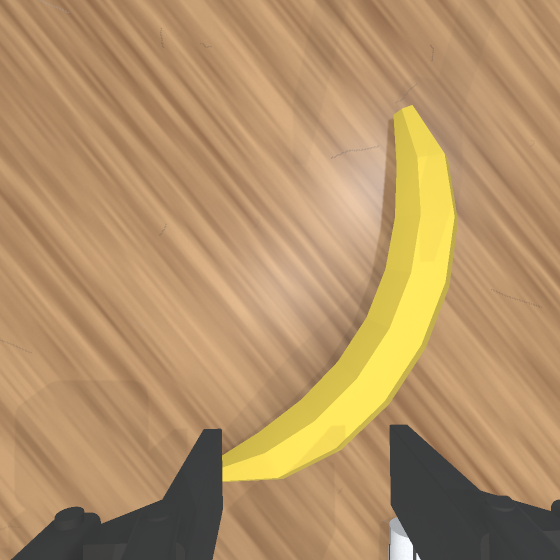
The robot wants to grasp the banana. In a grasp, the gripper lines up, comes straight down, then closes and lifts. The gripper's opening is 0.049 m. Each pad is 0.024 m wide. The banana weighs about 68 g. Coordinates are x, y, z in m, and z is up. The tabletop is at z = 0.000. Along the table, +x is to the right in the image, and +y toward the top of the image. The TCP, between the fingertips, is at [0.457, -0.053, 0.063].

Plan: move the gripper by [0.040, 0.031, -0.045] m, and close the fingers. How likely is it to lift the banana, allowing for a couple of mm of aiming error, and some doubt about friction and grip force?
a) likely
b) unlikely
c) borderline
c

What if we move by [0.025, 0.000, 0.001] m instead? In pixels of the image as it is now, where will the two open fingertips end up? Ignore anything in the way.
[309, 470] and [477, 466]

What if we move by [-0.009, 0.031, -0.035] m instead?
[208, 345] and [339, 342]

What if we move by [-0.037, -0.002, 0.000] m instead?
[92, 477] and [262, 473]
